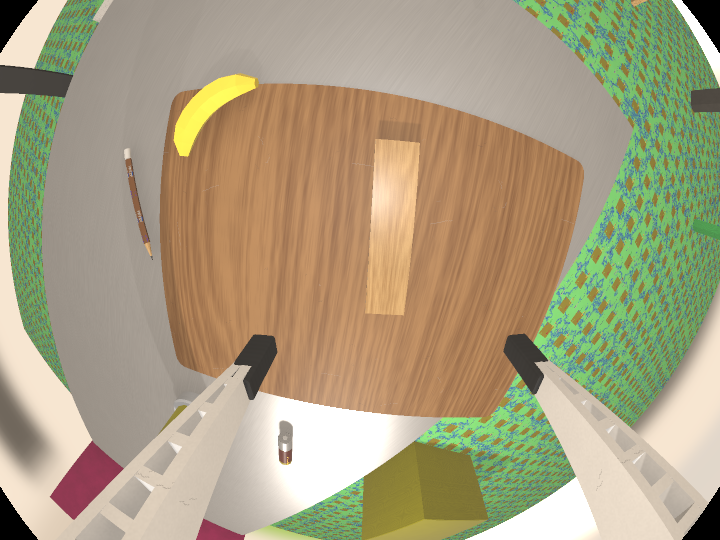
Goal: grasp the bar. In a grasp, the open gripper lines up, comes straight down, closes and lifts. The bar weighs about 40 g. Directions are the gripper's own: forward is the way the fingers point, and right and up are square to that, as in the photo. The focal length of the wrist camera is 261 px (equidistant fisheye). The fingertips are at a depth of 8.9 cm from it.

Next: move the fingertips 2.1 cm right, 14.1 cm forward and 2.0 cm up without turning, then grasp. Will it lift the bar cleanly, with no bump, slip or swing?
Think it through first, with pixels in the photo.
Open fingertips: (354, 228) and (454, 231)
Their height above the table: 0.8 cm
Way in: clear.
The fingers overlap it by 0.4 cm from their tips.
Width at the pads: 3.5 cm
Once gripped, the pads press on it head-on.
Weight: about 40 g
Center of mass: (391, 230), 0.2 cm horizontally from the middle of where it's gripped
The pads can hold that.
Answer: Yes.
